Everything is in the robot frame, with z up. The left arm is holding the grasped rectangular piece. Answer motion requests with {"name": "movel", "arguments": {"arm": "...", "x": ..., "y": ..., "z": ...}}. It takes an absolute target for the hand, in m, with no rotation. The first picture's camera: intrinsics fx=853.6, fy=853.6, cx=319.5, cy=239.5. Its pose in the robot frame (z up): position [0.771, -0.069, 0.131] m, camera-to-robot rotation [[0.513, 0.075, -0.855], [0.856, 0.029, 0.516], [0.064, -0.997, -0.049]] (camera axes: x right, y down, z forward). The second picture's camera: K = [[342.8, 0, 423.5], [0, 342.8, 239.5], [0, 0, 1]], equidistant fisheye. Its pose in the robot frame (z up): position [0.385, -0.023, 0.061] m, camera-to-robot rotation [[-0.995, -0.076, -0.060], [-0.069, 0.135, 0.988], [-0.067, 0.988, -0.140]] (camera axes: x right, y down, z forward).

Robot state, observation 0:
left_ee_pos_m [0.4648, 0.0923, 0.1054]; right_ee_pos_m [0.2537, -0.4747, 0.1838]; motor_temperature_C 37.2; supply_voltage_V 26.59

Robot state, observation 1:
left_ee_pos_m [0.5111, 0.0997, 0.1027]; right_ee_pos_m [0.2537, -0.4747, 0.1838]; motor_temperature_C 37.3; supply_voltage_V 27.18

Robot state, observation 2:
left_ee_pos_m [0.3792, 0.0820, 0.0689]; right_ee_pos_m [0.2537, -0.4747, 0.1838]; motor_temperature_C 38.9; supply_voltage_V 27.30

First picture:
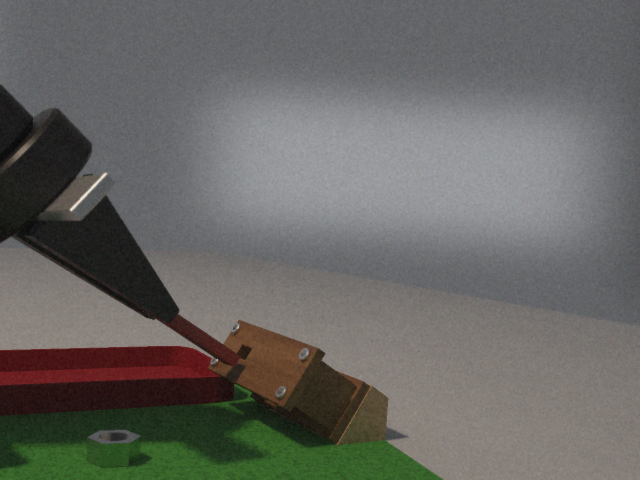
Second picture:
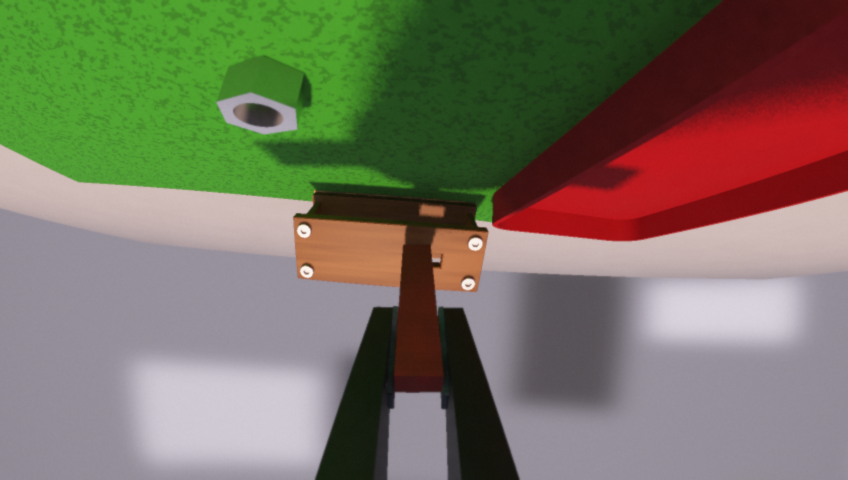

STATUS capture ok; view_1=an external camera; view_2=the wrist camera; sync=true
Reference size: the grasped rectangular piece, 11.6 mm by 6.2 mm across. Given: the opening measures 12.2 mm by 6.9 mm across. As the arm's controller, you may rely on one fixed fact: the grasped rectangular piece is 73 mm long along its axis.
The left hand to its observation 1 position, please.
{"name": "movel", "arguments": {"arm": "left", "x": 0.5111, "y": 0.0997, "z": 0.1027}}

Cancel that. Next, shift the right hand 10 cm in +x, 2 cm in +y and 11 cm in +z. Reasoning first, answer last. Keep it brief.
Now at [0.2537, -0.4747, 0.1838]
Move by [0.1000, 0.0200, 0.1100]
x: 0.2537 + 0.1000 = 0.3537
y: -0.4747 + 0.0200 = -0.4547
z: 0.1838 + 0.1100 = 0.2938
Answer: {"name": "movel", "arguments": {"arm": "right", "x": 0.3537, "y": -0.4547, "z": 0.2938}}

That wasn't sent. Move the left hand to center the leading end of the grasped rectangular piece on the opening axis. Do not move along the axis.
{"name": "movel", "arguments": {"arm": "left", "x": 0.3736, "y": 0.0858, "z": 0.0748}}
